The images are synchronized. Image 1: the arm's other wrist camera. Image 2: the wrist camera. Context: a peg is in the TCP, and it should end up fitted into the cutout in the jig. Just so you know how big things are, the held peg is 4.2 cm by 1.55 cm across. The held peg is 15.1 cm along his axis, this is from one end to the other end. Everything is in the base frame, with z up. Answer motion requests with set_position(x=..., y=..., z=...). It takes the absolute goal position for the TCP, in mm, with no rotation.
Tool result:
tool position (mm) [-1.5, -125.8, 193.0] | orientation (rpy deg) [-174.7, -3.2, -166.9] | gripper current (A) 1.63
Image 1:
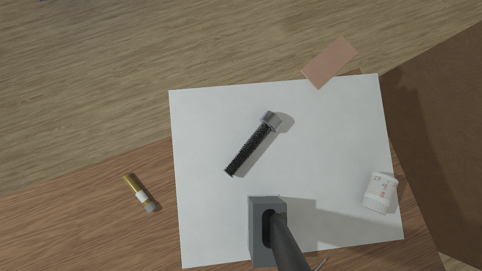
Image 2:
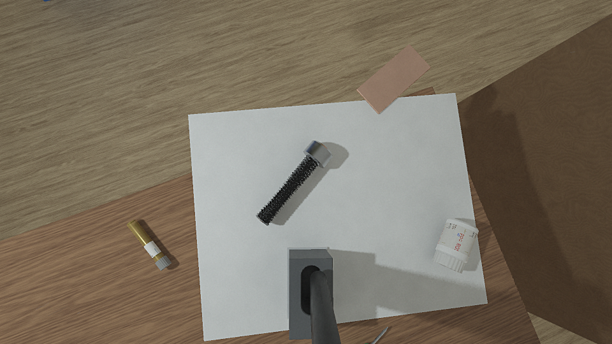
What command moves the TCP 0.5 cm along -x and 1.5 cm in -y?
set_position(x=-6.5, y=-140.8, z=193.0)
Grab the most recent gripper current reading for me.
1.63 A
